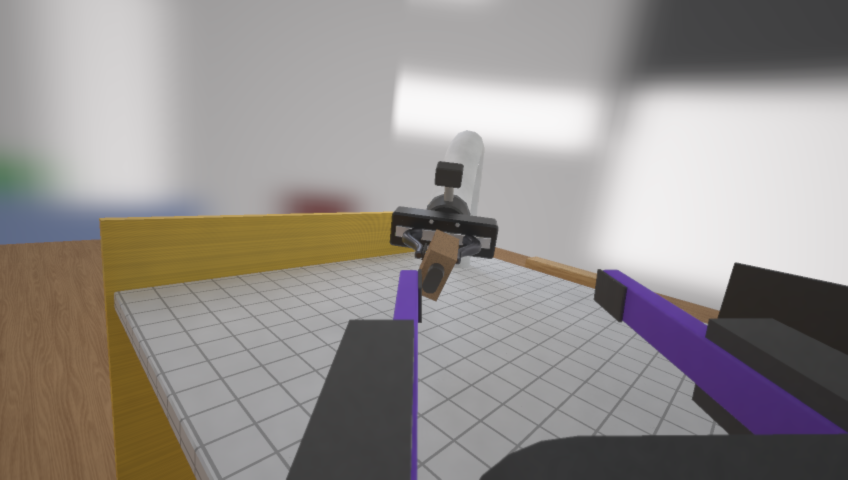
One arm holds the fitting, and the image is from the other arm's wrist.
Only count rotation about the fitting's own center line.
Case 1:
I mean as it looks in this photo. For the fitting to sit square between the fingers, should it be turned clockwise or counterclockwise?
Counterclockwise

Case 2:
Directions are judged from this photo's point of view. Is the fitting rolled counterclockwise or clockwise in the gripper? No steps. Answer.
Clockwise

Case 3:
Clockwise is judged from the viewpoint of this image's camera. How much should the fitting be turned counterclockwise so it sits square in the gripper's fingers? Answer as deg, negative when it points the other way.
+17

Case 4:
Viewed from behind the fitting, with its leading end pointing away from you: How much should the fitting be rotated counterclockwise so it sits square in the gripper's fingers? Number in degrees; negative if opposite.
-17
